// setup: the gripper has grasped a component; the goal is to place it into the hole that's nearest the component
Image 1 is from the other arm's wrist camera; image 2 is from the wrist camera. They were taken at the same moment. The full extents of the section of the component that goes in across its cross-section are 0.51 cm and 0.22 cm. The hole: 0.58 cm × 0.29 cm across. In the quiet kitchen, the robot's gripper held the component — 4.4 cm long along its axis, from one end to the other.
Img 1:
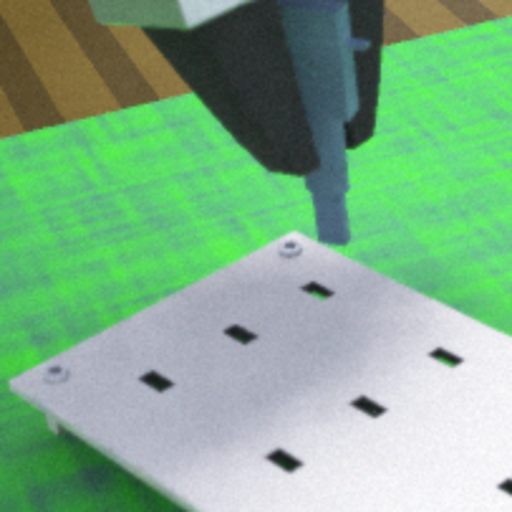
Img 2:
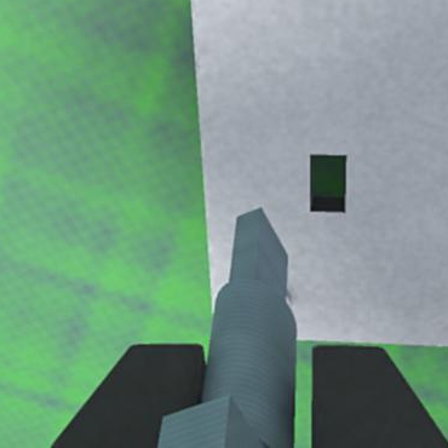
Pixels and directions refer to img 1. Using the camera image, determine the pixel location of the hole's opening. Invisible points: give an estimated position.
[317, 290]

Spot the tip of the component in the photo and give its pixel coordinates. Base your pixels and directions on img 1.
[334, 241]

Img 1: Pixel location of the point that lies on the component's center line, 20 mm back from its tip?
[321, 138]

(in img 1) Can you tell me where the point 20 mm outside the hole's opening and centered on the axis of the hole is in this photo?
[303, 186]

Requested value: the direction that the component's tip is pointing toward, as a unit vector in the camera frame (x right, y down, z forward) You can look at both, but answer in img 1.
[0.01, 0.75, 0.67]

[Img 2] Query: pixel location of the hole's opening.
[328, 183]

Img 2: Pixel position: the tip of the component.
[262, 234]

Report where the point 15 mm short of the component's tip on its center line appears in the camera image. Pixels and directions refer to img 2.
[252, 359]

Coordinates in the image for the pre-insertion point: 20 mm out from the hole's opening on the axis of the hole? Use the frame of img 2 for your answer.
[316, 347]

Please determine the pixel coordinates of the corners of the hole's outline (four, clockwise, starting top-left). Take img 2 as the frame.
[311, 155], [345, 156], [344, 211], [311, 210]

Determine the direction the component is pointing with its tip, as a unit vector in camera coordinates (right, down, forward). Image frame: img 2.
[0.03, -0.47, 0.88]

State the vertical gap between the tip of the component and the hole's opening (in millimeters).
7.4

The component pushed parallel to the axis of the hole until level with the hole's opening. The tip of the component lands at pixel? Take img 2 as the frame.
[271, 182]

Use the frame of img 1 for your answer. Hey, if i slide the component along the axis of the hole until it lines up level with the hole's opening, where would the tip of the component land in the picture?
[339, 278]

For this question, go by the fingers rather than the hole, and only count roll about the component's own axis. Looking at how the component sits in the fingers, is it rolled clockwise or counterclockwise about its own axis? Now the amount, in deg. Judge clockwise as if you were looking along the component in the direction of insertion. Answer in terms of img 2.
24° counterclockwise

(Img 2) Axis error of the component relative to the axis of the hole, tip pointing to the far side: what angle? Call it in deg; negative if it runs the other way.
4

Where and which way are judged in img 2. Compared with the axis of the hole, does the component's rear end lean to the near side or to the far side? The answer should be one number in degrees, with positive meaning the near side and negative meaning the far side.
4

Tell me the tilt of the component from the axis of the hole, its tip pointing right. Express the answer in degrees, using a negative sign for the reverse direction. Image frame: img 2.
-3

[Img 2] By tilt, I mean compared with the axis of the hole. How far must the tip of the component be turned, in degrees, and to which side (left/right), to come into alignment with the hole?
3 degrees, right

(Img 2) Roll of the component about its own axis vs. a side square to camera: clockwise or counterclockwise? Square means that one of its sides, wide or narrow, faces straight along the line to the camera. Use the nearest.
counterclockwise

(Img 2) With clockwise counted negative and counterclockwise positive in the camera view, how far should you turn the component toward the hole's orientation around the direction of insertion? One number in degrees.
-24°

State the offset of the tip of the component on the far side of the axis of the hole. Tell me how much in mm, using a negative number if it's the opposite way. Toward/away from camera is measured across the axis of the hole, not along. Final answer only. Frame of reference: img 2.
0.5

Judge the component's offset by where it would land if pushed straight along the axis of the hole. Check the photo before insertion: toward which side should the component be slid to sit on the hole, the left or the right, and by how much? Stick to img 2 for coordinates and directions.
The right, 4.9 mm

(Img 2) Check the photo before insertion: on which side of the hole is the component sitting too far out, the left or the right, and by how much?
The left, 4.9 mm

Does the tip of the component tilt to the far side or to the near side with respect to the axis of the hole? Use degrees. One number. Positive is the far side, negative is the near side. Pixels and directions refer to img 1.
5

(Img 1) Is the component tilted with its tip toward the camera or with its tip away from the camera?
It's tilted 5° with its tip away from the camera.
